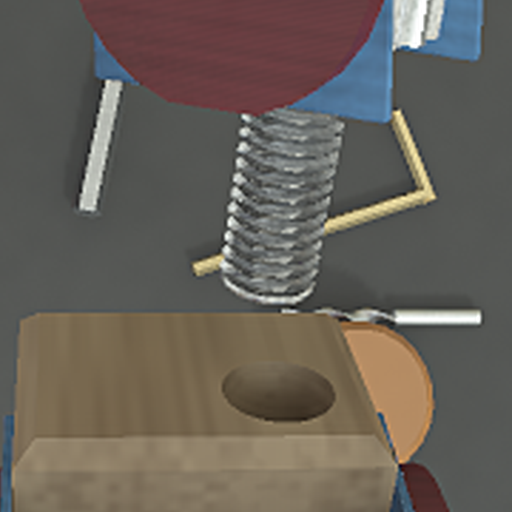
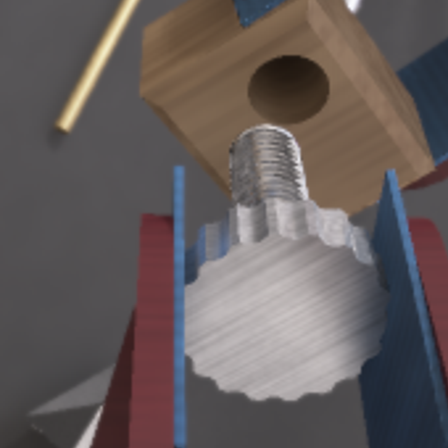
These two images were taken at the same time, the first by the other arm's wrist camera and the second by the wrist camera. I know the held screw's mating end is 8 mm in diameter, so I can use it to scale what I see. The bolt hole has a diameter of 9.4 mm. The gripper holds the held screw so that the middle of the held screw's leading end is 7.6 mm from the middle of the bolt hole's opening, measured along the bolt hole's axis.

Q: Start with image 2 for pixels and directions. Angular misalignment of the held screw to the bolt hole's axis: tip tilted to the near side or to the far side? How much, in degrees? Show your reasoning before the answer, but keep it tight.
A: Tip at (264, 154)
20 mm back along its center line: (277, 263)
If it were straight, that would be at (277, 276)
The difference has a component of 12.5 px to the near side
At about 7.87 px/mm, that's 12.5 / 7.87 = 1.6 mm
Its tail end leans asin(1.6 / 20) = 5° that way, so its tip points to the far side
=> 5° to the far side
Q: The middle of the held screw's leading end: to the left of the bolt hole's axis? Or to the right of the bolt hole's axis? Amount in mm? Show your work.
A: Tip at (264, 154), bolt hole at (288, 90)
Gap along the axis ≈ 7.6 mm
Pushed straight in, it lands at (260, 115)
Its miss has a component of 31.4 px left
Scale that way ≈ 8.75 px/mm
Offset = 31.4 / 8.75 = 3.6 mm
=> 3.6 mm left
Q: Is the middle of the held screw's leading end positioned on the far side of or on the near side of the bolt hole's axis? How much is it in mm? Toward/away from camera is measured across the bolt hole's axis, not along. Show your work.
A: Image 2: tip at (264, 154), bolt hole at (288, 90)
Image 1: tip at (266, 282), bolt hole at (278, 390)
Let g be the gap along the axis, d the offset away from image 2's camera, and s the offset to the right in image 2
s ≈ -3.6 mm
In image 2 it looks 6.5 mm out along the axis: 0.54 g + 0.84 d + 0.02 s = 6.5
In image 1 it looks 8.6 mm out along the axis: 0.85 g + 0.12 d - 0.51 s = 8.6
Solving: g = 7.5 mm, d = 3.0 mm
=> 3.0 mm to the far side
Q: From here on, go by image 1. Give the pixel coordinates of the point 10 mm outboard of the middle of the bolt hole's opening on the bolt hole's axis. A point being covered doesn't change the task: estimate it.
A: (290, 280)
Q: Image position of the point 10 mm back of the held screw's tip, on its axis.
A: (285, 169)
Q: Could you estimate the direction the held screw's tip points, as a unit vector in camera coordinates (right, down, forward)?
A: [-0.07, 0.85, 0.52]
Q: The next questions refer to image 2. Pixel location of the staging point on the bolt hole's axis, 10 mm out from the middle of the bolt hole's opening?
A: (296, 140)
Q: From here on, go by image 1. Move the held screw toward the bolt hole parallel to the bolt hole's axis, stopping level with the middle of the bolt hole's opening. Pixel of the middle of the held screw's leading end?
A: (258, 361)
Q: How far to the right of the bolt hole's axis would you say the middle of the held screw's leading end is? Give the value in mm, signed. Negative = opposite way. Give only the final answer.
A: -1.9
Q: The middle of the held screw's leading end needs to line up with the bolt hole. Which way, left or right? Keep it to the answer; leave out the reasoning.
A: Right
